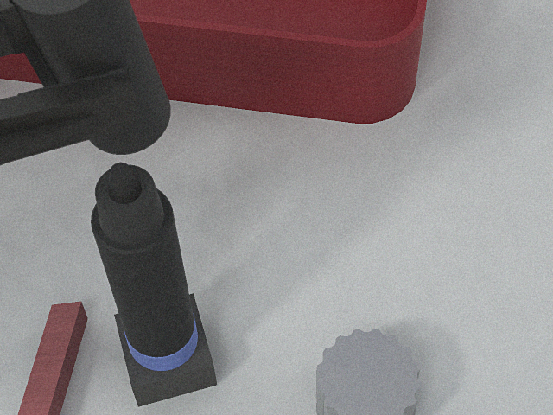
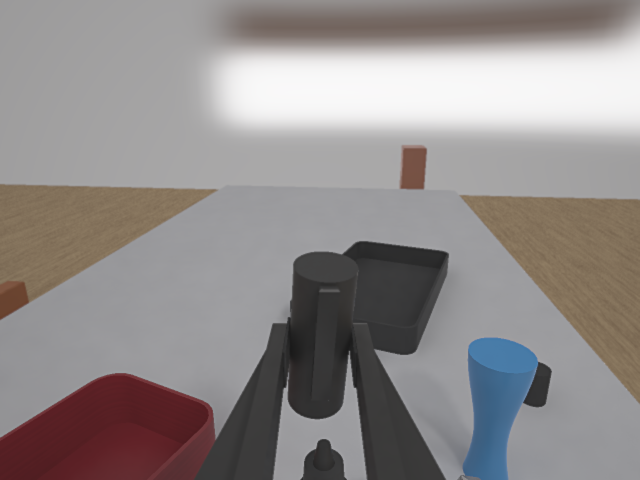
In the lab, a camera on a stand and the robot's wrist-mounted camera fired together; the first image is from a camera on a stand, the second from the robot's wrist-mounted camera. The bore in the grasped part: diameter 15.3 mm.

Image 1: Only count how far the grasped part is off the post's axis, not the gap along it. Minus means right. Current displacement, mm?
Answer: -4 mm
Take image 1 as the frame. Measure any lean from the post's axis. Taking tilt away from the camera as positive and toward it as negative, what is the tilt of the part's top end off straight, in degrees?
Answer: -4°
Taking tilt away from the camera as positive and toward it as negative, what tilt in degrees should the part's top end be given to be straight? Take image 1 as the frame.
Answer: +4°
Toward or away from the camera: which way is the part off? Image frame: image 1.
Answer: Away from the camera
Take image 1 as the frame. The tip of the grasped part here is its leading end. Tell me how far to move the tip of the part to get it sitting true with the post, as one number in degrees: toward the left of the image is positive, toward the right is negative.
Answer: 7°
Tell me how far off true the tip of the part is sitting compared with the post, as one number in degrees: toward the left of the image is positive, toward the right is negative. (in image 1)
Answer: -7°
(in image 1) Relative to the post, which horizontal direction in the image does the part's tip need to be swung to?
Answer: Left
